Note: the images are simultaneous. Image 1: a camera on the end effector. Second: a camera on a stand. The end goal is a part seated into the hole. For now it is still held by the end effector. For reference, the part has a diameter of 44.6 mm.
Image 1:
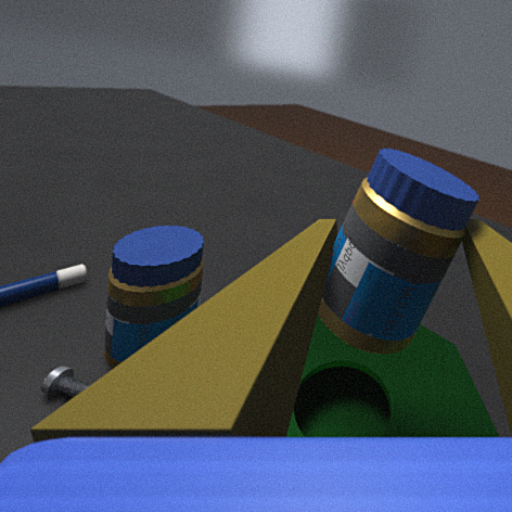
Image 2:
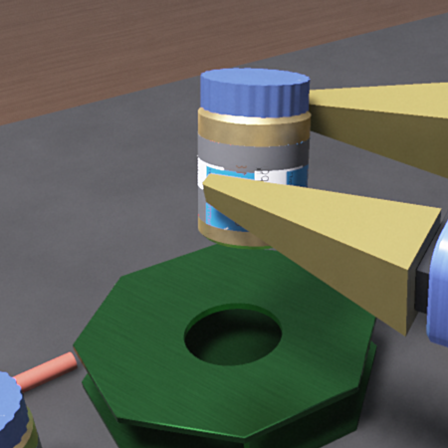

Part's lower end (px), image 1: x=362, y=311
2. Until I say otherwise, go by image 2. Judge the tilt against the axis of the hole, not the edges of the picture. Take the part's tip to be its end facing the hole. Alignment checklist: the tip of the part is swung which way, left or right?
left
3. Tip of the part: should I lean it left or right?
Right.
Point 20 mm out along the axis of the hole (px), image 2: x=230, y=298
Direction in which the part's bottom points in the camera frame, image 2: [-0.04, 0.92, 0.38]
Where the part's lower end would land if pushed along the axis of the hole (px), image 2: x=259, y=340
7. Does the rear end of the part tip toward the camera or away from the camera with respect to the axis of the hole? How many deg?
Away, 13°
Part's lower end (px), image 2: x=251, y=232
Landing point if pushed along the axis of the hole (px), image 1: x=339, y=430
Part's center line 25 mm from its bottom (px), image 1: x=387, y=259
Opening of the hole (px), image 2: x=233, y=332
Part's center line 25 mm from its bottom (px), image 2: x=253, y=174
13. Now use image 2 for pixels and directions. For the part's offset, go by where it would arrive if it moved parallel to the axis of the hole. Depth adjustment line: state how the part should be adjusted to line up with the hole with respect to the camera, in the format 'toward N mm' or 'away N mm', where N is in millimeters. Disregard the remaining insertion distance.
away 7 mm
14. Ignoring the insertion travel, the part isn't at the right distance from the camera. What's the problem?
It's too close to the camera.
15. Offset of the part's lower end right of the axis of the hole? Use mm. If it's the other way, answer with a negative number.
12
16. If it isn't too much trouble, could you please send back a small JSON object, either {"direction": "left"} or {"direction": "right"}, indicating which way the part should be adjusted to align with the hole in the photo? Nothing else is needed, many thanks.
{"direction": "left"}
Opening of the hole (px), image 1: x=343, y=401
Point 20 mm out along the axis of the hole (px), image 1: x=350, y=365
